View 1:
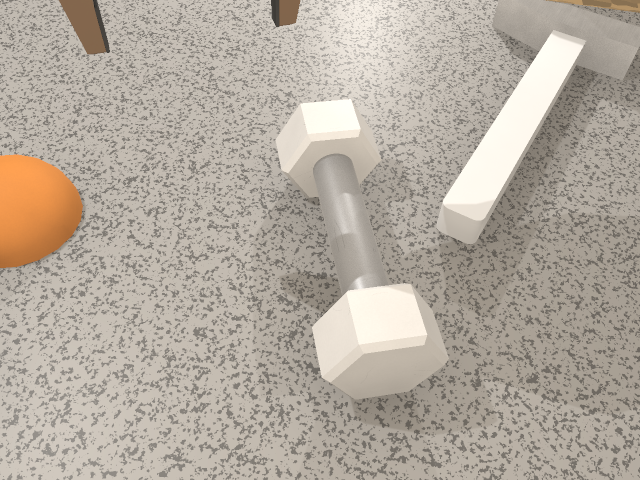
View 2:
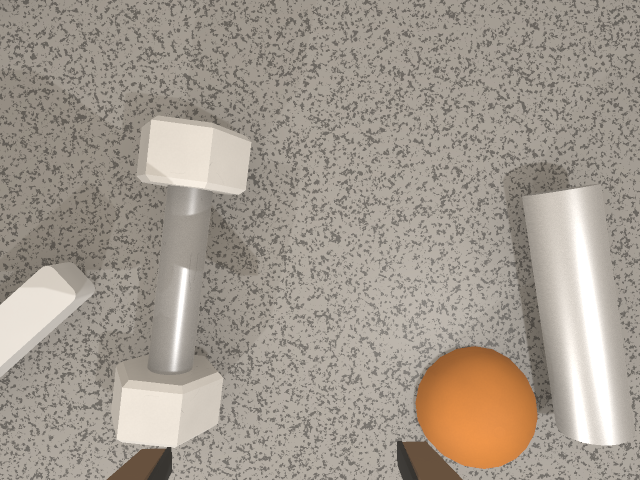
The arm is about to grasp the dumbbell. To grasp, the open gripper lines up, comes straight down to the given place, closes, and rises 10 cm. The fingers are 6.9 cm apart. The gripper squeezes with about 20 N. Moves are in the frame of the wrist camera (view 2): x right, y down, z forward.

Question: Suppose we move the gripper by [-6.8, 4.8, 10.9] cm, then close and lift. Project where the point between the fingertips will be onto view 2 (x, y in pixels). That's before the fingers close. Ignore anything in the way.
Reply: [182, 439]

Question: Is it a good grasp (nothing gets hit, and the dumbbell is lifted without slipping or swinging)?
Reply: No.

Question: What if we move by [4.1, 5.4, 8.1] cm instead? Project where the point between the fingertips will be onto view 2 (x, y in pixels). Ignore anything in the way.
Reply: [380, 479]

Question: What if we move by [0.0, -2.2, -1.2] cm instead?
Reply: [282, 398]

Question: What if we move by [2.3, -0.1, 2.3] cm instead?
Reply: [353, 419]
